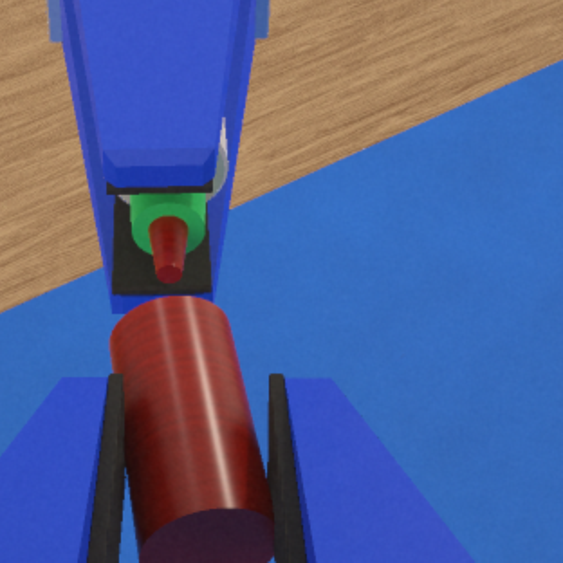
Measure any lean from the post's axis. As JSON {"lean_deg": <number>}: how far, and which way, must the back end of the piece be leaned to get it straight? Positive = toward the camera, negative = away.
{"lean_deg": 2}
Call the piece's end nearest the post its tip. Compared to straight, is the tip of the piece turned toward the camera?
Yes
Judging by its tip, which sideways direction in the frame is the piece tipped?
Left
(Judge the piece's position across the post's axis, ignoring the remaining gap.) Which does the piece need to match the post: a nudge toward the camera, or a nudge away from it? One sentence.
It needs a nudge toward the camera.
